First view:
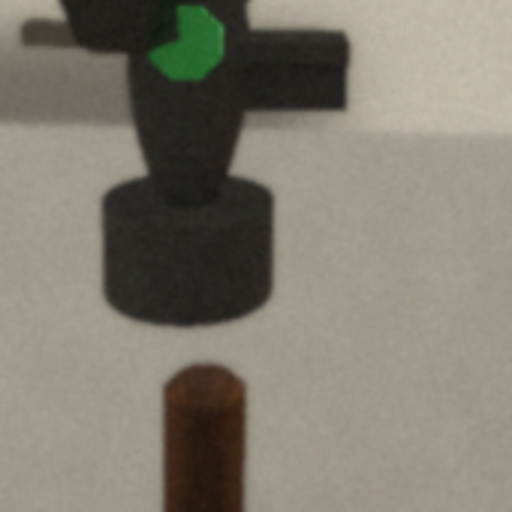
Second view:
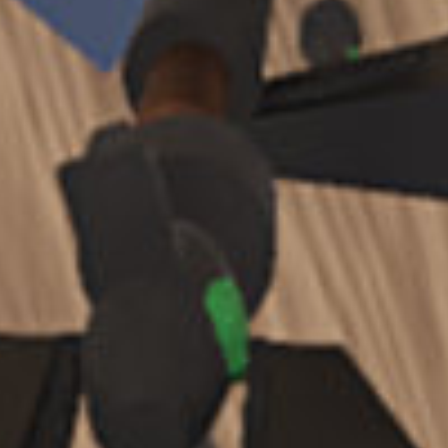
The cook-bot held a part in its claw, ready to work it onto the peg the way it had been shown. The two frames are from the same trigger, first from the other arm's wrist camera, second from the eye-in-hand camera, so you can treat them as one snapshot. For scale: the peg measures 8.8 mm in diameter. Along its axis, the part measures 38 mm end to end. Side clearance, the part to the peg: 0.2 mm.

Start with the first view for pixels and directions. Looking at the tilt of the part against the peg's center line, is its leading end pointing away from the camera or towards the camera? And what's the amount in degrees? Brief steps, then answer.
If it were straight, the part would be seen about 68° from end-on
It's seen about 66° from end-on
Its rear end leans 68 - 66 = 2° towards the camera, so its leading end points away from the camera
Answer: 2° away
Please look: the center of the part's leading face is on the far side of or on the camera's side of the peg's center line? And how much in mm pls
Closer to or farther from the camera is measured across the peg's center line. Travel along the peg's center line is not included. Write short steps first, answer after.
The first view: leading end at (188, 291), peg at (205, 375)
The second view: leading end at (184, 206), peg at (172, 151)
Let g be the gap along the axis, d the offset away from the first view's camera, and s the offset to the right in the first view
s ≈ -1.7 mm
In the first view it looks 8.2 mm out along the axis: 0.9 g + 0.45 d = 8.2
In the second view it looks 2.4 mm across the axis (right is positive): -0.83 d - 0.56 s = 2.4
Solving: g = 10.0 mm, d = -1.7 mm
Answer: 1.7 mm to the camera's side
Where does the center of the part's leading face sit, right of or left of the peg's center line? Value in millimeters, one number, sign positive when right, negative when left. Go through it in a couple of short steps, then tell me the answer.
Leading end at (188, 291), peg at (205, 375)
Gap along the axis ≈ 9.9 mm
Pushed straight on, it lands at (188, 383)
Its miss has a component of 17.0 px left
Scale that way ≈ 9.79 px/mm
Offset = 17.0 / 9.79 = 1.7 mm
Answer: -1.7
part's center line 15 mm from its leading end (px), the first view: (188, 147)
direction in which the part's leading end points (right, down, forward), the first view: [-0.02, 0.98, 0.22]
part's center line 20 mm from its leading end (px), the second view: (166, 313)
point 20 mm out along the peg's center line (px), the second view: (147, 244)
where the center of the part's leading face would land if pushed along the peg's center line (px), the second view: (194, 162)
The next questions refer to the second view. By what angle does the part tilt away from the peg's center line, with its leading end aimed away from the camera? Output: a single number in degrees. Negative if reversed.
1
